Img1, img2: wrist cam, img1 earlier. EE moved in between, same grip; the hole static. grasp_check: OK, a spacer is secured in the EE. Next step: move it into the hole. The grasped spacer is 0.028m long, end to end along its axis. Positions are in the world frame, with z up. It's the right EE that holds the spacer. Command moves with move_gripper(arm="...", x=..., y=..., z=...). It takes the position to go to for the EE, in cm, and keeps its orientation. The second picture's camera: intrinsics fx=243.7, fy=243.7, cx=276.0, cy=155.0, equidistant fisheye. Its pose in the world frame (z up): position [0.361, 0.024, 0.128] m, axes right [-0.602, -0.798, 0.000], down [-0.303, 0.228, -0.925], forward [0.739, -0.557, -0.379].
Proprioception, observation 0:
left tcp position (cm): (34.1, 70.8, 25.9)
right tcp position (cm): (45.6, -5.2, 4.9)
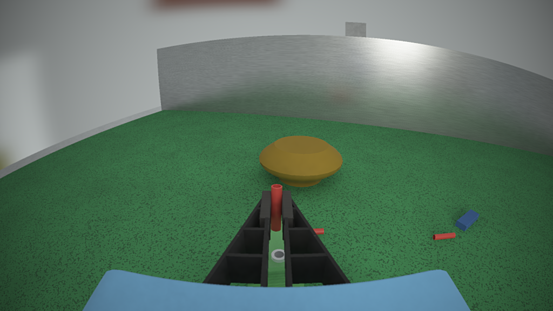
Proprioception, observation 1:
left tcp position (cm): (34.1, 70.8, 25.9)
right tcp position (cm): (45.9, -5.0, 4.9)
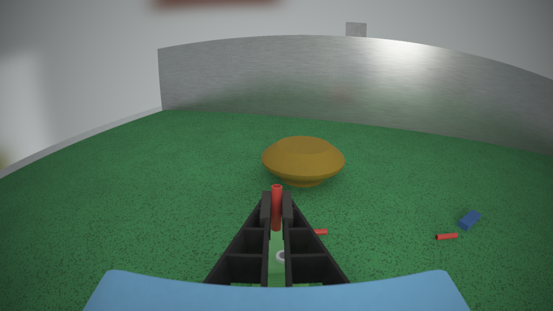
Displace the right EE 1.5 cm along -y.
move_gripper(arm="right", x=45.9, y=-6.5, z=4.9)
